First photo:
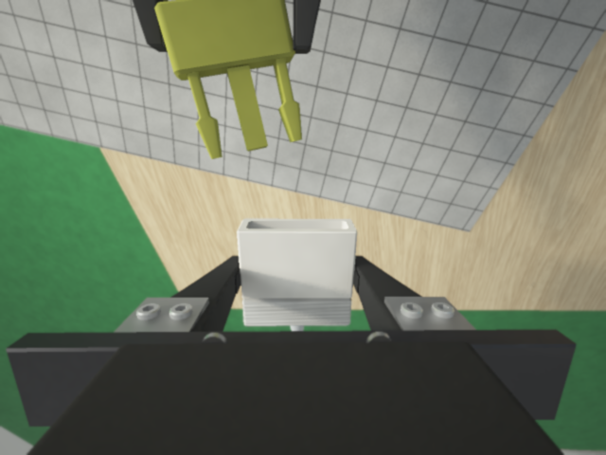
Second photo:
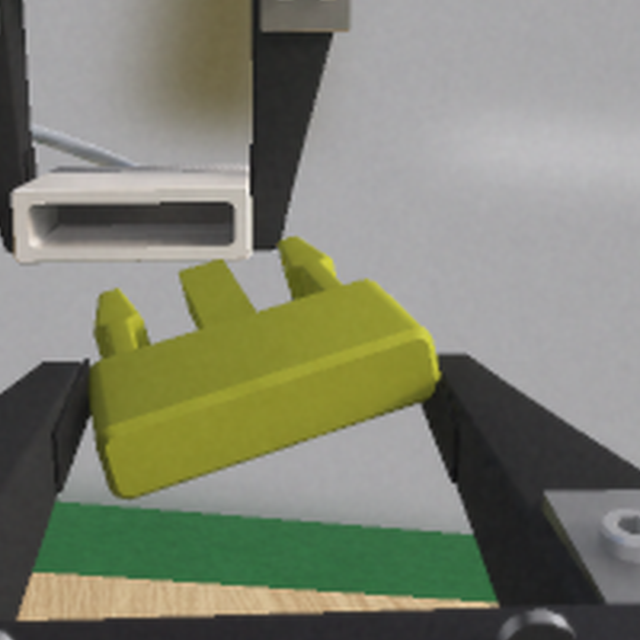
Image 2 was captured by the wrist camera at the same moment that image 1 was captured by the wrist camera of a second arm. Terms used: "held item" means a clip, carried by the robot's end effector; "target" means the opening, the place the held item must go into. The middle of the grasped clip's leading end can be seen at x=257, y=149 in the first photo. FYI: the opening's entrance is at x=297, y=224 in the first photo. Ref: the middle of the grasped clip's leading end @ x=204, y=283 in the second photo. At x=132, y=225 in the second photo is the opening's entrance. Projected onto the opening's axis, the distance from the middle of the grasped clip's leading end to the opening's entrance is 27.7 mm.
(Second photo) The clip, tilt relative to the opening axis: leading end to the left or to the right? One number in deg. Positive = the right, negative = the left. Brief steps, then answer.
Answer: Leading end at x=204, y=283
30 mm back along its center line: x=244, y=355
If it were straight, that would be at x=194, y=332
The difference has a component of 49.6 px to the right
At about 7.61 px/mm, that's 49.6 / 7.61 = 6.5 mm
Its tail end leans asin(6.5 / 30) = 13° that way, so its leading end points to the left
Answer: -13

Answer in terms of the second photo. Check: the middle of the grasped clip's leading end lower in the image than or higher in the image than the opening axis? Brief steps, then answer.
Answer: Leading end at x=204, y=283, opening at x=132, y=225
Gap along the axis ≈ 27.7 mm
Pushed straight in, it lands at x=211, y=251
Its miss has a component of 27.0 px toward the bottom of the picture
Scale that way ≈ 5.25 px/mm
Offset = 27.0 / 5.25 = 5.1 mm
Answer: Lower

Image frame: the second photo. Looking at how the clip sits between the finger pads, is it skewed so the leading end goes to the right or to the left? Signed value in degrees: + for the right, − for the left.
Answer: -12

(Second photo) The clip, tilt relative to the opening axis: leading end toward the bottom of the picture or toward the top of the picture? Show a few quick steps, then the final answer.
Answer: Leading end at x=204, y=283
30 mm back along its center line: x=244, y=355
If it were straight, that would be at x=194, y=332
The difference has a component of 25.3 px toward the bottom of the picture
At about 7.34 px/mm, that's 25.3 / 7.34 = 3.4 mm
Its tail end leans asin(3.4 / 30) = 7° that way, so its leading end points toward the top of the picture
Answer: Up

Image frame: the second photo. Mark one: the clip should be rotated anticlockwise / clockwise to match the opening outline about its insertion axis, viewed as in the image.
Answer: clockwise

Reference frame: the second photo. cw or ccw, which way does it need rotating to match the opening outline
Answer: cw

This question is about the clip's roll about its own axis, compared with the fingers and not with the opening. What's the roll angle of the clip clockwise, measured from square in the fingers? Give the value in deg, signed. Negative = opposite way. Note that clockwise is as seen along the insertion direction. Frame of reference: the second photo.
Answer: -12

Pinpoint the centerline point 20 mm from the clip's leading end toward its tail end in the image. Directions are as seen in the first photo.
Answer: x=243, y=92

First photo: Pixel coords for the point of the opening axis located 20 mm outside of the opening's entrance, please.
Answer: x=297, y=173

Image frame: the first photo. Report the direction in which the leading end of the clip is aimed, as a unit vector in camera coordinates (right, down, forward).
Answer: [0.21, 0.95, 0.24]

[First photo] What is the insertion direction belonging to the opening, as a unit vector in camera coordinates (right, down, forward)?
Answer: [-0.01, 0.93, 0.36]

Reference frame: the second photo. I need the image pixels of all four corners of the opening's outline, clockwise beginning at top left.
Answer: x=26, y=204, x=235, y=201, x=235, y=245, x=28, y=249

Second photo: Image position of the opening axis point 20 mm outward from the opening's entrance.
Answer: x=117, y=244

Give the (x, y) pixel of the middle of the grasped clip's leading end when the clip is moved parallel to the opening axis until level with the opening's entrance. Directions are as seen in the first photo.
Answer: x=260, y=219

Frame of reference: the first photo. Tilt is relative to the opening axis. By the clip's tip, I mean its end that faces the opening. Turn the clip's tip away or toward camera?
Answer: away

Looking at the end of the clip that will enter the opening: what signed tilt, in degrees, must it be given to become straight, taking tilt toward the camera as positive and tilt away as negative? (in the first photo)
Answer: -8°
